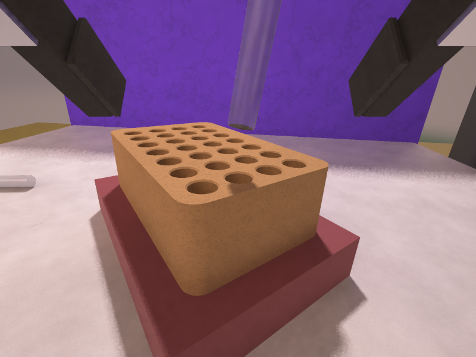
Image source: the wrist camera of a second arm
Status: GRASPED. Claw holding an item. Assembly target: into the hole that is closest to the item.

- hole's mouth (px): (238, 177)
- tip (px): (240, 126)
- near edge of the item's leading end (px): (240, 129)
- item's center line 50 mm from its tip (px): (261, 18)
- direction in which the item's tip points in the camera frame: [-0.18, 0.91, 0.38]
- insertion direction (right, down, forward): [-0.03, 0.92, 0.38]
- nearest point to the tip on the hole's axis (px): (240, 129)

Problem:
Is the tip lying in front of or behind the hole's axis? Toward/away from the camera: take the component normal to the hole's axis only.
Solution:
behind

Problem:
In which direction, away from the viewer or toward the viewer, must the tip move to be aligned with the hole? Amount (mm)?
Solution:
toward, 6.2 mm

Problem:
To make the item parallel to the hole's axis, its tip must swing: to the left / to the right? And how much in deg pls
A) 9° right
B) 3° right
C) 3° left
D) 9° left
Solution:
A

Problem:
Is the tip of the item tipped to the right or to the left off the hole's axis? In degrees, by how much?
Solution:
left, 9°
